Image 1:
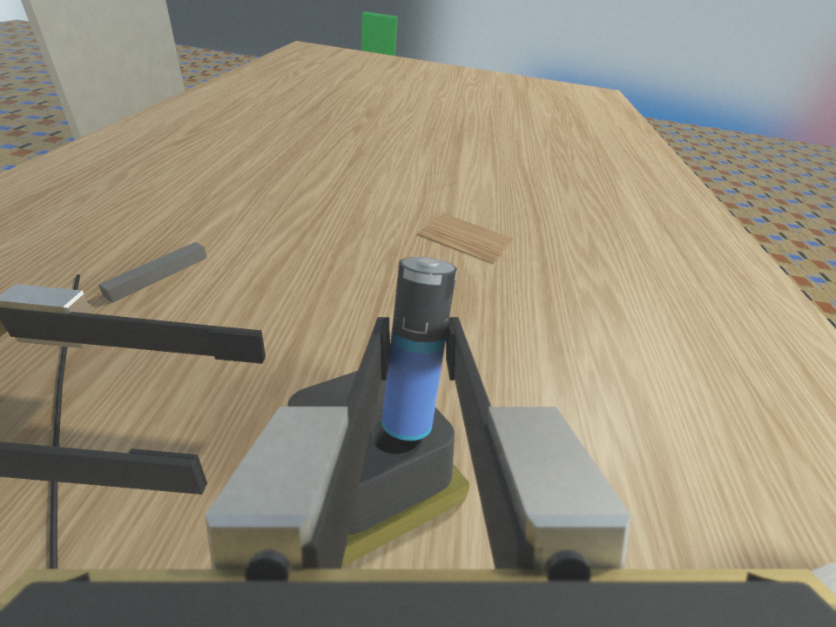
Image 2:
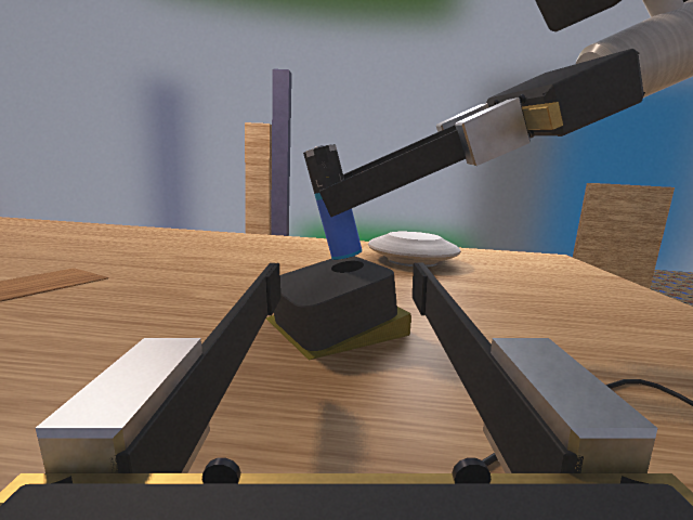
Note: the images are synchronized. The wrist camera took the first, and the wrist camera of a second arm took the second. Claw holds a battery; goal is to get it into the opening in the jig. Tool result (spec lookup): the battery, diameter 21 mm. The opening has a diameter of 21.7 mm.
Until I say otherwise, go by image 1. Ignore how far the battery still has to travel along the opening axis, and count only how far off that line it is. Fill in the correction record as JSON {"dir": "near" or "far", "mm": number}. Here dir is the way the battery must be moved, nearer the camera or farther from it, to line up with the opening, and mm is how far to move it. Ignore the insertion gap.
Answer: {"dir": "far", "mm": 1.0}

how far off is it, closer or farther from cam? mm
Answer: closer, 1.0 mm

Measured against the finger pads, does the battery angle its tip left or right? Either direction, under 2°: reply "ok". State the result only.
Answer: left

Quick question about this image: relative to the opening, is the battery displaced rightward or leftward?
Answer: It's displaced rightward.

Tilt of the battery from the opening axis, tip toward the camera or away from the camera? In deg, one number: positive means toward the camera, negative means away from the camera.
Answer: +6.7
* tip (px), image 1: (406, 424)
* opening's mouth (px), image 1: (396, 434)
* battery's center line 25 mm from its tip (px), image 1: (413, 373)
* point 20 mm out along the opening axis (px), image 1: (395, 398)
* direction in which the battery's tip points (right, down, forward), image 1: [-0.12, 0.92, 0.38]
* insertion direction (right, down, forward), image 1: [0.00, 0.87, 0.50]
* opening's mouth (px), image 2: (347, 266)
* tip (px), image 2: (347, 255)
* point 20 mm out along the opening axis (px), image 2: (343, 237)
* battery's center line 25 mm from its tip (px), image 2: (337, 218)
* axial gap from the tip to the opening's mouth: 6.4 mm
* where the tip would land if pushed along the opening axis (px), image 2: (348, 264)
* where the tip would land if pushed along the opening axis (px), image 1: (406, 435)
